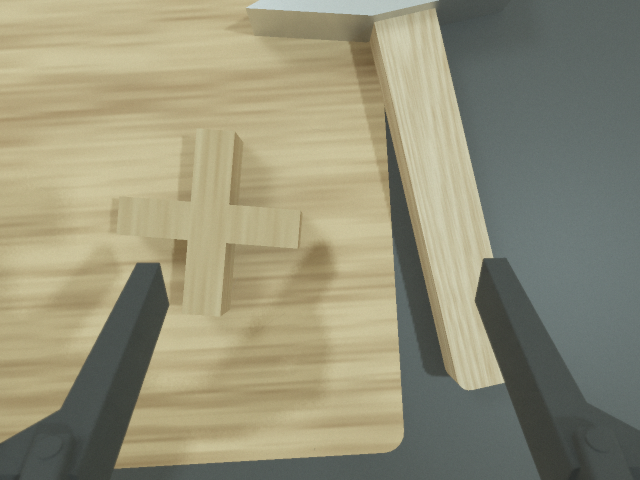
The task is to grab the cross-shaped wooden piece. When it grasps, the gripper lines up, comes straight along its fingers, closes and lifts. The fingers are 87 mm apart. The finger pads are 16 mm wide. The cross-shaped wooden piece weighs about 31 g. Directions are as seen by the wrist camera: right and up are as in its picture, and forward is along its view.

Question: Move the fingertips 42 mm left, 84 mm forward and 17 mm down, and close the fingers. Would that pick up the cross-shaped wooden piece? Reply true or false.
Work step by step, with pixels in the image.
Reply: Open fingertips: [123, 307] and [324, 305]
Their height above the table: 12 mm
Way in: clear.
The fingers overlap it by 12 mm from their tips.
Width at the pads: 15 mm
Once gripped, the pads press on it head-on.
Weight: about 31 g
Center of mass: [214, 223]
The pads can hold that.
Answer: true

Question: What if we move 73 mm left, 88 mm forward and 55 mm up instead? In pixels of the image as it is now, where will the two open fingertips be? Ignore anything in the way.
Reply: [58, 143] and [255, 141]

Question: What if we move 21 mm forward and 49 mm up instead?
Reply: [184, 123] and [458, 119]

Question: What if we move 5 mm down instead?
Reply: [165, 304] and [478, 300]
